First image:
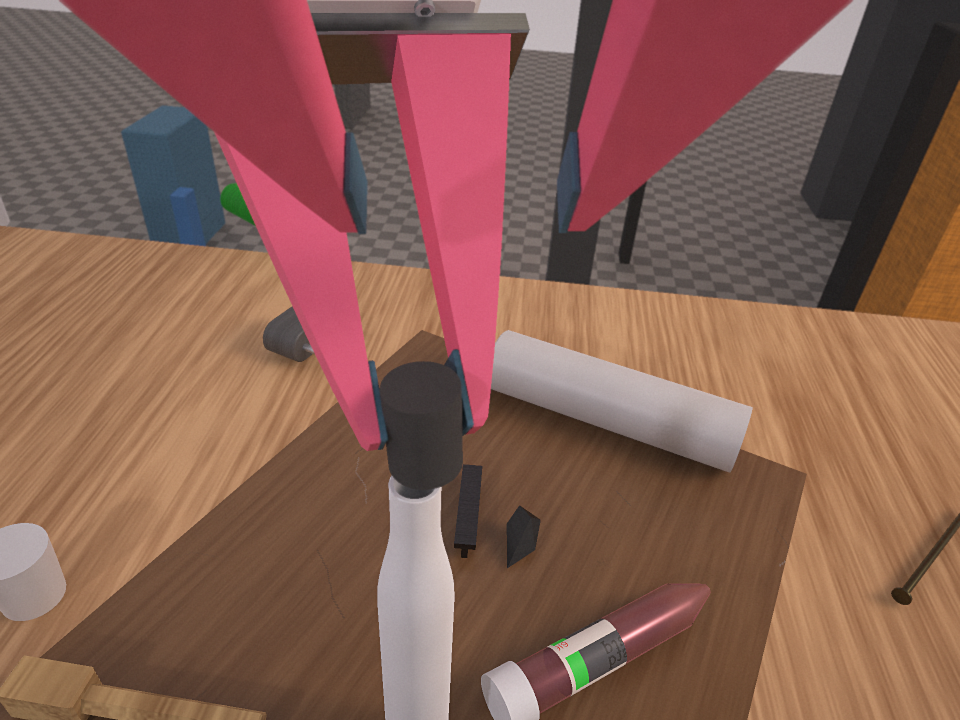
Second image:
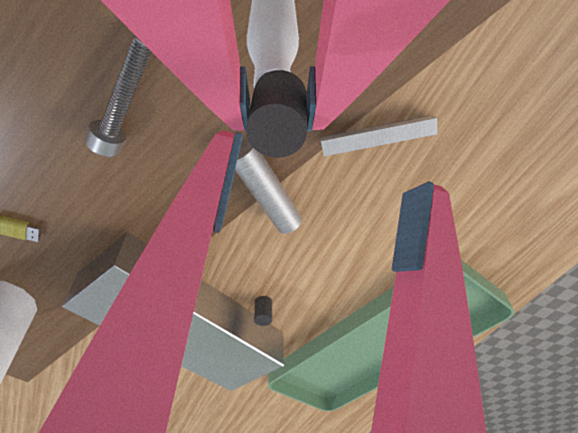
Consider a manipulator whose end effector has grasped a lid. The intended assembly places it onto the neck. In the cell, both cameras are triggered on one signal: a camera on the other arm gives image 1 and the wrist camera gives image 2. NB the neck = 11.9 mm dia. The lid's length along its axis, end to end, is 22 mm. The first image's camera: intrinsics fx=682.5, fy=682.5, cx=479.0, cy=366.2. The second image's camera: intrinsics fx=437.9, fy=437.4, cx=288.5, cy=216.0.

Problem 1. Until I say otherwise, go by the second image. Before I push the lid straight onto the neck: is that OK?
No. Tilt the lid's rear end 3.1 deg right, pivoting on its leading end. Shift the lid 2.4 mm left. Then push it straight on.
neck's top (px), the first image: (415, 482)
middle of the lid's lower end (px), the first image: (425, 462)
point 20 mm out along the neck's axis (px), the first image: (414, 416)
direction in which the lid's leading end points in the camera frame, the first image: [0.00, 0.78, 0.62]
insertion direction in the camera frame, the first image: [-0.05, 0.79, 0.61]
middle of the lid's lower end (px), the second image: (280, 95)
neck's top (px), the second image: (272, 86)
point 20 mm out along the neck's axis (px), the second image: (271, 116)
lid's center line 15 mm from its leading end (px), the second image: (277, 119)
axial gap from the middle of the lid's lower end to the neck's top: 6.1 mm
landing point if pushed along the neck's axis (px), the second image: (279, 87)
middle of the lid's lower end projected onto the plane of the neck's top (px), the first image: (425, 481)
